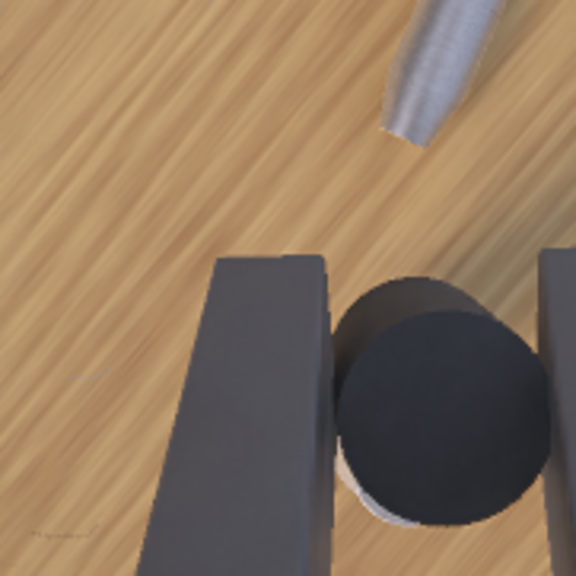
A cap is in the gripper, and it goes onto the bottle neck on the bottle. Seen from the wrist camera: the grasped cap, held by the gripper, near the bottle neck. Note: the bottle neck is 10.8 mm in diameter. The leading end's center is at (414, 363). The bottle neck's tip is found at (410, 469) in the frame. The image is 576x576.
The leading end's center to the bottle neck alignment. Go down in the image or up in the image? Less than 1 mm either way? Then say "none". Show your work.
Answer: Leading end at (414, 363), bottle neck at (410, 469)
Gap along the axis ≈ 12.1 mm
Pushed straight on, it lands at (403, 344)
Its miss has a component of 124.9 px up in the image
Scale that way ≈ 10.81 px/mm
Offset = 124.9 / 10.81 = 11.6 mm
So: Down
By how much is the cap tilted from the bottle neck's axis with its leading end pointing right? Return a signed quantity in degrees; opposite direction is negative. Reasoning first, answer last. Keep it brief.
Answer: Leading end at (414, 363)
20 mm back along its center line: (436, 400)
If it were straight, that would be at (439, 402)
The difference has a component of 2.4 px left
At about 14.06 px/mm, that's 2.4 / 14.06 = 0.2 mm
Its tail end leans asin(0.2 / 20) = 1° that way, so its leading end points right
So: 1
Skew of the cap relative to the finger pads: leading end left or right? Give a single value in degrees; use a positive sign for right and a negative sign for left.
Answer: -5
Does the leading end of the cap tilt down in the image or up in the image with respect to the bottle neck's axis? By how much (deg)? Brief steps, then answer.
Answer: Leading end at (414, 363)
20 mm back along its center line: (436, 400)
If it were straight, that would be at (439, 402)
The difference has a component of 1.7 px up in the image
At about 13.94 px/mm, that's 1.7 / 13.94 = 0.1 mm
Its tail end leans asin(0.1 / 20) = 0° that way
So: 0°
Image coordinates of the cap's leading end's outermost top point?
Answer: (414, 276)
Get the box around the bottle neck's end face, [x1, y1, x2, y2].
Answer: [352, 411, 468, 526]
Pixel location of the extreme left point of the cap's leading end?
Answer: (327, 364)
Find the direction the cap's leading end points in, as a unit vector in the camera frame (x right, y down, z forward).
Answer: [-0.11, -0.13, 0.99]
